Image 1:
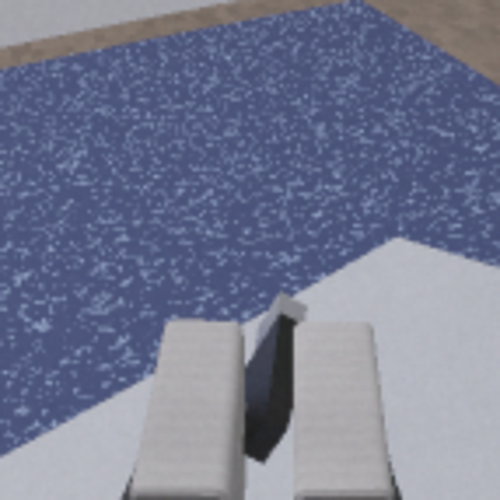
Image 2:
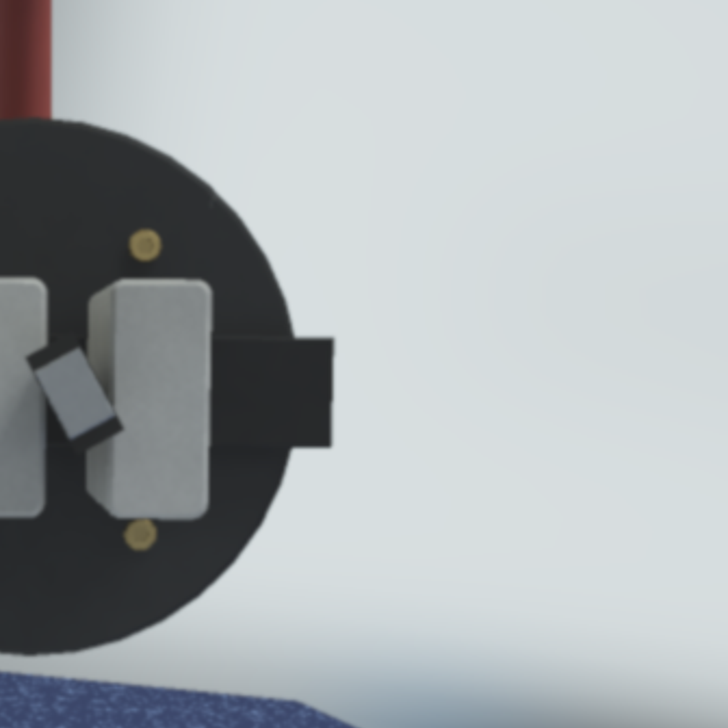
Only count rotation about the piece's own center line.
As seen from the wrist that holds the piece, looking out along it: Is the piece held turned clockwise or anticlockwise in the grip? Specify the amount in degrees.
Clockwise, 29°
